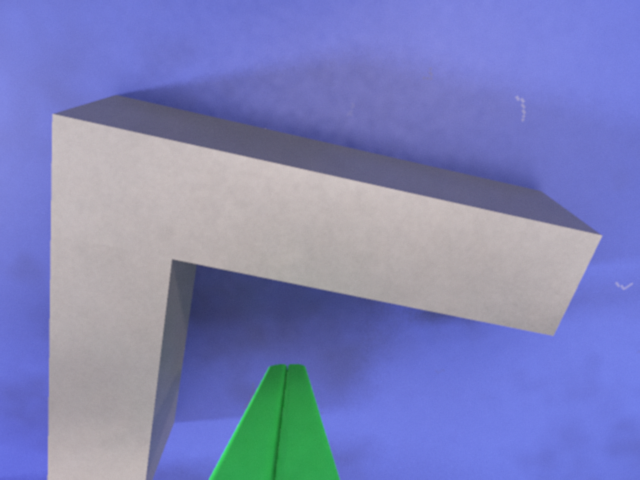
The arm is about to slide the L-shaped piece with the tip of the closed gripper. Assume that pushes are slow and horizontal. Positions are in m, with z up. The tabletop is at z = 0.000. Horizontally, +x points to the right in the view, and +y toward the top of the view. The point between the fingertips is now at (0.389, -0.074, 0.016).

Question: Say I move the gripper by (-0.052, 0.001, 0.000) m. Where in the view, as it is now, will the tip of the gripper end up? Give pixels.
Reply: (45, 365)

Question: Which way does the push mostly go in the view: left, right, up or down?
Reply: left

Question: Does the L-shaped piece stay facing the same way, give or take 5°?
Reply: No.
